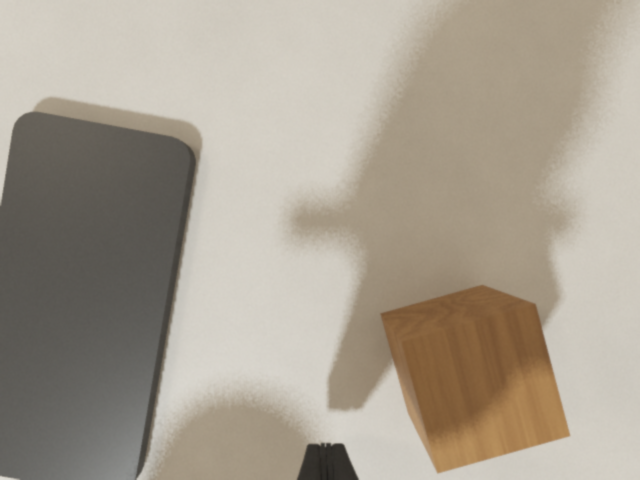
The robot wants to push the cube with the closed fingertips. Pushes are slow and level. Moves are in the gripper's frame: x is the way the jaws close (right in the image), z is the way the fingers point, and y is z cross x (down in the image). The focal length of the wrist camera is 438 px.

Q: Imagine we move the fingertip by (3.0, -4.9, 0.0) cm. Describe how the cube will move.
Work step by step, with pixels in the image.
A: The push goes from (325, 460) to (404, 333).
In the image, it goes mostly up.
The center of mass is at (462, 366).
The push's line passes left of the center of mass.
Pushing up, left of the center of mass, turns it clockwise.
Answer: It slides, and turns clockwise by about 30° (seen from above).

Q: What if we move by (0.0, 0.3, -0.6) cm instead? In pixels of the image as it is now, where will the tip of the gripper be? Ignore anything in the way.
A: (326, 476)

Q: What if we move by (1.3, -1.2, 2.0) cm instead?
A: (353, 409)

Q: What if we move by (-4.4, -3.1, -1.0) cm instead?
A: (202, 393)

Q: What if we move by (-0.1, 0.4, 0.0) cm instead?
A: (323, 469)
